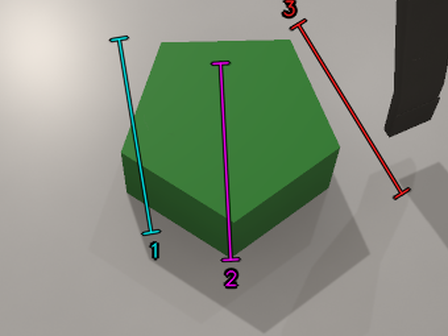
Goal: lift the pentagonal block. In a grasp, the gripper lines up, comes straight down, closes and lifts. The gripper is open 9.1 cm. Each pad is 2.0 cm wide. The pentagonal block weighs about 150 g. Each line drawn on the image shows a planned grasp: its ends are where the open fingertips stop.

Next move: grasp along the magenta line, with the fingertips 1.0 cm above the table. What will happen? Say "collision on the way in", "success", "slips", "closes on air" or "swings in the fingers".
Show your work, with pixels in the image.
Open fingertips: [220, 63] and [230, 259]
Way in: clear.
The fingers overlap it by 2.5 cm from their tips.
Width at the pads: 7.9 cm
Once gripped, the pads press on it head-on.
Weight: about 150 g
Center of mass: [227, 140], 0.4 cm horizontally from the middle of where it's gripped
The pads can hold that.
Answer: success
